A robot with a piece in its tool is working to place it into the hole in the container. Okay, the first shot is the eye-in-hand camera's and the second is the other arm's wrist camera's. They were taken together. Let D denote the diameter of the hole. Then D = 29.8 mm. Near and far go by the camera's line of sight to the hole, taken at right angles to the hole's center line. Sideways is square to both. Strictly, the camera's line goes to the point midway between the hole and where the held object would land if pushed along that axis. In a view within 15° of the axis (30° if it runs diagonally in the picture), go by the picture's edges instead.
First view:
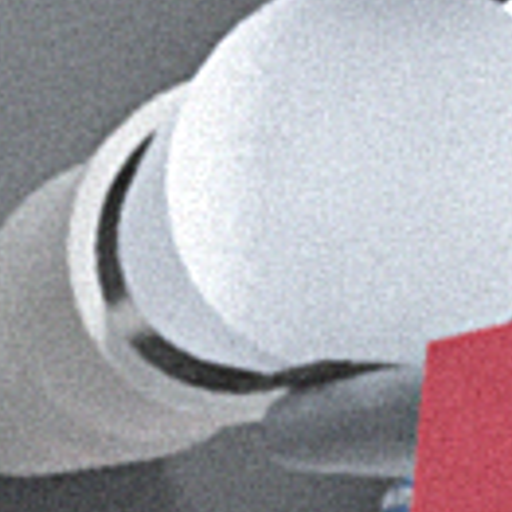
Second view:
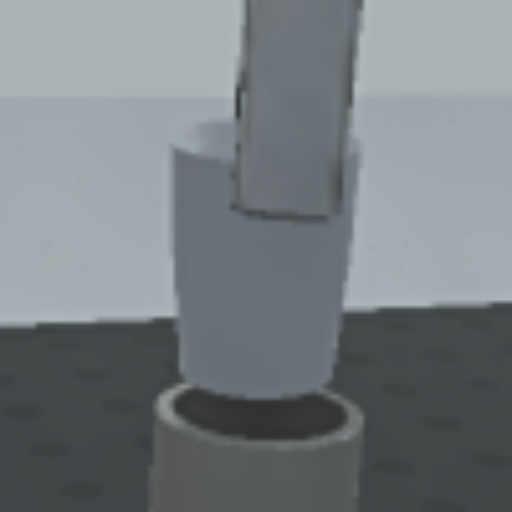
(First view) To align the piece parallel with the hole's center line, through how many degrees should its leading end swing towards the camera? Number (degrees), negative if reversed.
+3
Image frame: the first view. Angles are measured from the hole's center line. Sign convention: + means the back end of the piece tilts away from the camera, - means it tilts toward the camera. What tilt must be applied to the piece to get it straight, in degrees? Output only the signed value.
+3
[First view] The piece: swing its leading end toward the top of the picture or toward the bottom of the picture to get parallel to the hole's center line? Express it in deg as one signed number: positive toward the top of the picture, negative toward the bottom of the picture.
-1
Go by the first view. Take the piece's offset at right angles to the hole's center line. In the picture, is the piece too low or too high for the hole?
It's too high in the picture.
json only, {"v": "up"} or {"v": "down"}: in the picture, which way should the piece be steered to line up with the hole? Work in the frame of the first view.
{"v": "down"}
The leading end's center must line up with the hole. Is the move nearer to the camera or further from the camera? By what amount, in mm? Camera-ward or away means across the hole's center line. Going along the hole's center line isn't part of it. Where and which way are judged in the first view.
further, 0.9 mm
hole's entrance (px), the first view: (243, 246)
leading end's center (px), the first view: (251, 235)
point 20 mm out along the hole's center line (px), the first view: (303, 213)
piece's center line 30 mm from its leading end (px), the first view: (338, 191)
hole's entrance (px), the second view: (259, 409)
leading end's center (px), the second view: (256, 371)
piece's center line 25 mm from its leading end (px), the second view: (262, 226)
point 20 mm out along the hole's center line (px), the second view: (268, 295)
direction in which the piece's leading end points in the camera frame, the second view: [-0.02, 0.94, 0.35]
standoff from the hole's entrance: 6.7 mm
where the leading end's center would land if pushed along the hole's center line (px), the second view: (253, 409)
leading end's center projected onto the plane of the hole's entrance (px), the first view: (232, 245)
